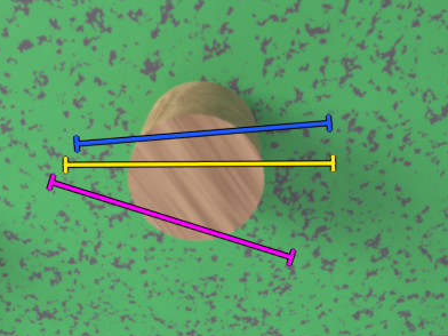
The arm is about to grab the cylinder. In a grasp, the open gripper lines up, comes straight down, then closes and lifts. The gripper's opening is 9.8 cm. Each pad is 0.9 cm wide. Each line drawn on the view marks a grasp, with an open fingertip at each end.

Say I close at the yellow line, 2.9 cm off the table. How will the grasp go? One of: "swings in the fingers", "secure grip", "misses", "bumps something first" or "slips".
secure grip
